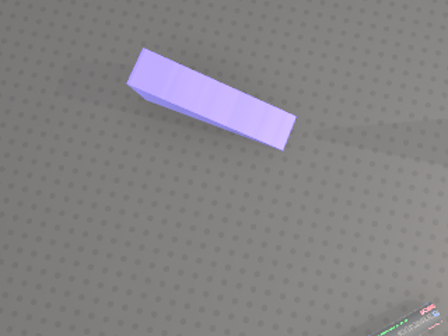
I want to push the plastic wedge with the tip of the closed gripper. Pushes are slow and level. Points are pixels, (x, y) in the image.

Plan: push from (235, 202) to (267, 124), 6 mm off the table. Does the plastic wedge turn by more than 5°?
Yes.
